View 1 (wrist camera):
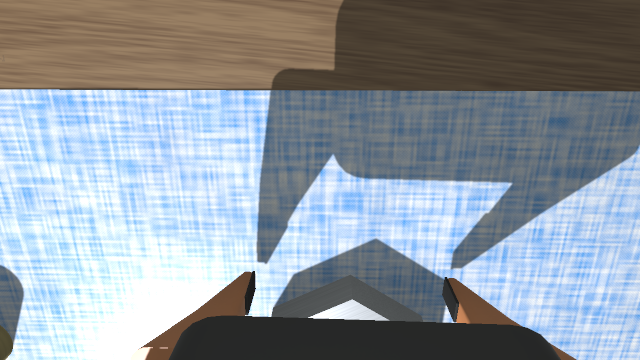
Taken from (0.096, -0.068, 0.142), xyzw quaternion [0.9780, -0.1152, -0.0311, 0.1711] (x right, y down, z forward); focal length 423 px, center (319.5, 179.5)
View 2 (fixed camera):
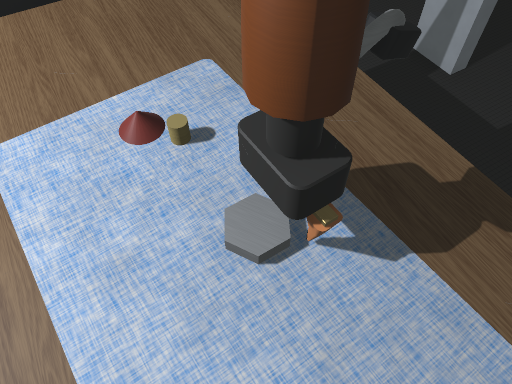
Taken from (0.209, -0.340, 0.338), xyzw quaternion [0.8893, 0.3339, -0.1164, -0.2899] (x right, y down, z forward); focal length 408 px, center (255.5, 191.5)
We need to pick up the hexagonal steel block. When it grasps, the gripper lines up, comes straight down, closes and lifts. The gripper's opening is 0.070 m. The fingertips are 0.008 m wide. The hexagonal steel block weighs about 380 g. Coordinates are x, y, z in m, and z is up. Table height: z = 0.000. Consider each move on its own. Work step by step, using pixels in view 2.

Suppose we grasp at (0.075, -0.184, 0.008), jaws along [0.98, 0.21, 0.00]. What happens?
Open fingertips: (232, 209) and (297, 239)
Their height above the table: 0.008 m
Way in: a finger hits the hexagonal steel block at (230, 205).
Answer: A finger hits the hexagonal steel block on the way in.

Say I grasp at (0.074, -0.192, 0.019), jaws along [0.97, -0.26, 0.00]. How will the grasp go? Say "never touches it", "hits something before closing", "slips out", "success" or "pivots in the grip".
Open fingertips: (237, 197) and (279, 250)
Their height above the table: 0.019 m
Way in: clear.
Between the pads: nothing. They close 0.003 m short of it.
Answer: never touches it

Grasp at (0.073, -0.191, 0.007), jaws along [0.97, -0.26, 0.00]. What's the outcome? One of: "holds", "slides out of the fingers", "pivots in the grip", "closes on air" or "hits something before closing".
Open fingertips: (237, 202) and (279, 255)
Their height above the table: 0.007 m
Way in: clear.
The fingers overlap it by 0.009 m from their tips.
Width at the pads: 0.059 m
Once gripped, the pads press on it head-on.
Weight: about 380 g
Center of mass: (256, 227), 0.001 m horizontally from the middle of where it's gripped
The pads can hold that.
Answer: holds

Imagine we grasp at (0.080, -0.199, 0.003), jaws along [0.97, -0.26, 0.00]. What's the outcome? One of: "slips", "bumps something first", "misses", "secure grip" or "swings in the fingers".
Open fingertips: (237, 214) and (279, 268)
Their height above the table: 0.003 m
Way in: a finger hits the hexagonal steel block at (240, 205).
Answer: bumps something first

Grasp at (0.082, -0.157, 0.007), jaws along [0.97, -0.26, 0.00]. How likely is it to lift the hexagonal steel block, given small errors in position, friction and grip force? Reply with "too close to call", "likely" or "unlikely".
Open fingertips: (266, 187) and (309, 236)
Their height above the table: 0.007 m
Way in: clear.
The fingers overlap it by 0.009 m from their tips.
They only catch its edge, so the first finger pushes it aside.
Answer: unlikely

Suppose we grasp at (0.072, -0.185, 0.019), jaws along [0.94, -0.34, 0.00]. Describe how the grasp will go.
Open fingertips: (243, 190) and (279, 245)
Their height above the table: 0.019 m
Way in: clear.
Between the pads: nothing. They close 0.003 m short of it.
Answer: The fingers miss it, and close on air.
